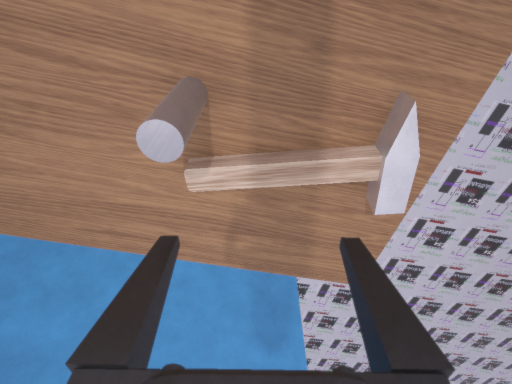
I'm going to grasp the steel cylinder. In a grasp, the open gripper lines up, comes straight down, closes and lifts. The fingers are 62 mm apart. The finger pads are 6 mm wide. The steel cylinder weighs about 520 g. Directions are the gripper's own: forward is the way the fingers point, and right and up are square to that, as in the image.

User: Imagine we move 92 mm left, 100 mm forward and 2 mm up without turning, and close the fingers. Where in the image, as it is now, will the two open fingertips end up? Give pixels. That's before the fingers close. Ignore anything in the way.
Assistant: [76, 129] and [169, 129]

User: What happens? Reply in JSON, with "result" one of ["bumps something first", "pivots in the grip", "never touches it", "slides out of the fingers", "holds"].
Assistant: {"result": "bumps something first"}
